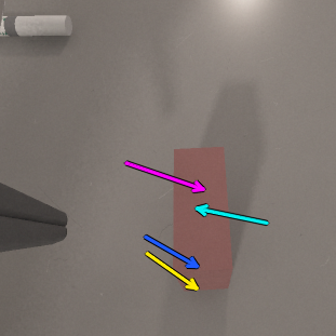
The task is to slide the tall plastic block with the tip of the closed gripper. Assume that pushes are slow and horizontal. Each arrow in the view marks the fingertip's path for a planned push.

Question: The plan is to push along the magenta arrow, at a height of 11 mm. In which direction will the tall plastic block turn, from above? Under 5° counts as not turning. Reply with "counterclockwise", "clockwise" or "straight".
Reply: clockwise
